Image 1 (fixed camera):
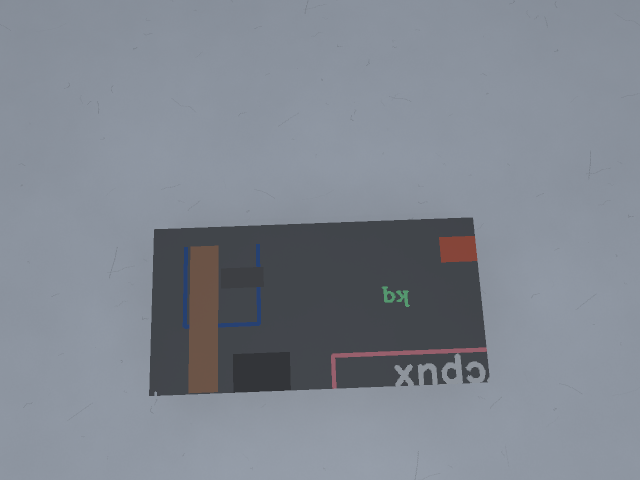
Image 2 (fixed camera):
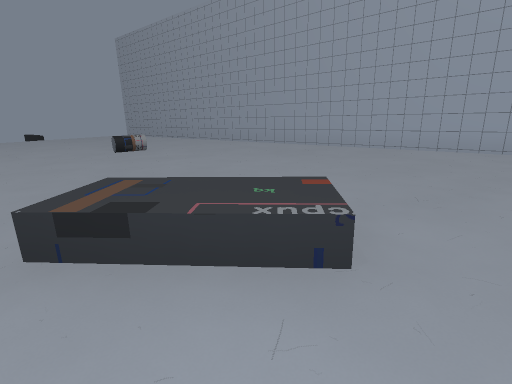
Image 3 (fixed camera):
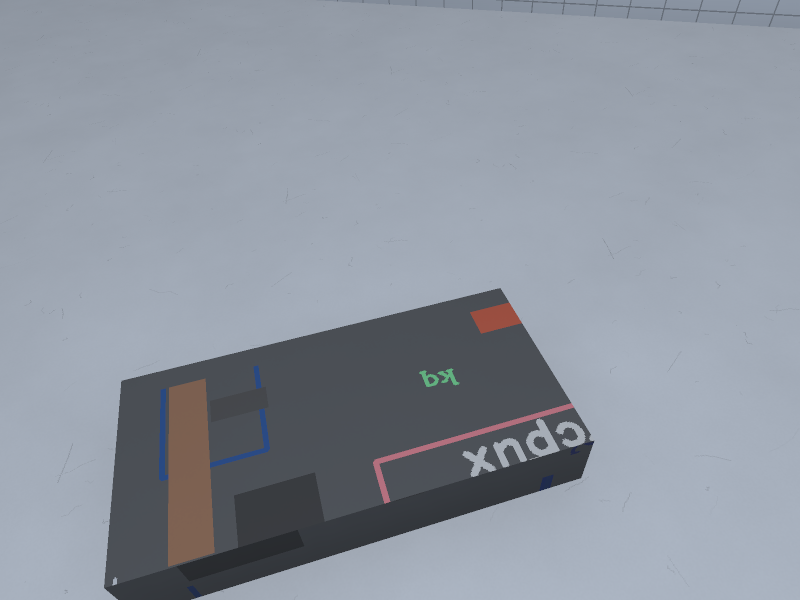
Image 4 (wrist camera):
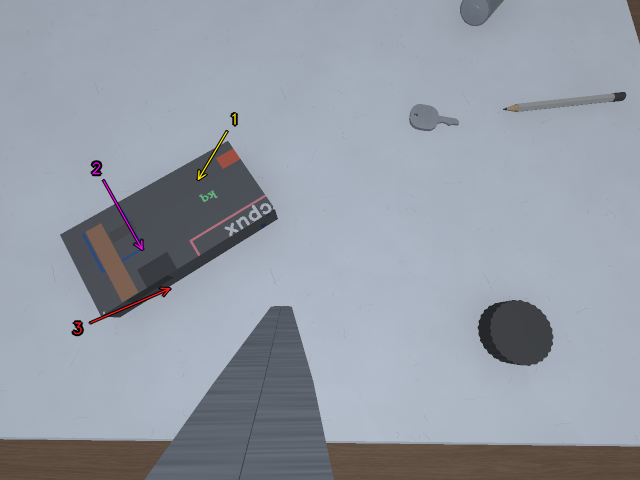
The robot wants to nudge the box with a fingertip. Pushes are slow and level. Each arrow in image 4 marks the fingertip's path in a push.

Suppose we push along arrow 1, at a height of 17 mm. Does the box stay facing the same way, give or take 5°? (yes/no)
no
